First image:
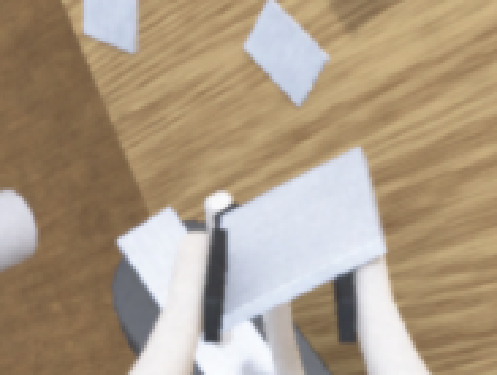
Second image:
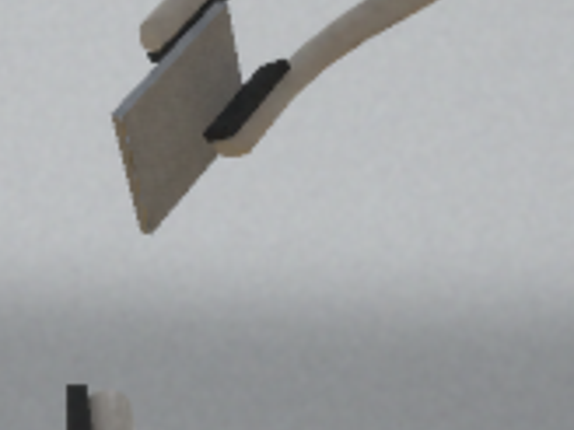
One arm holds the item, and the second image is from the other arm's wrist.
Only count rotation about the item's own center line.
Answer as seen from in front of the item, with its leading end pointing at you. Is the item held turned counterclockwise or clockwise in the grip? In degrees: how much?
Clockwise, 28.3°

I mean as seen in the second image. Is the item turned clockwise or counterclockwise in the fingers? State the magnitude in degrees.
Clockwise, 28.3°
